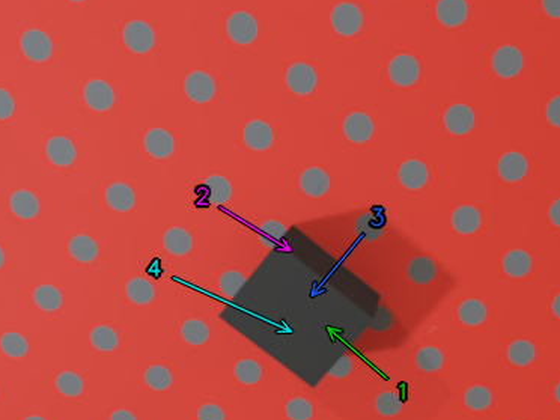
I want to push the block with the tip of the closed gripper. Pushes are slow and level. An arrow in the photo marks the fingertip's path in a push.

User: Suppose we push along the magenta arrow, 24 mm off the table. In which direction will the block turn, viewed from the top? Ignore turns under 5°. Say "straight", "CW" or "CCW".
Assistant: CW
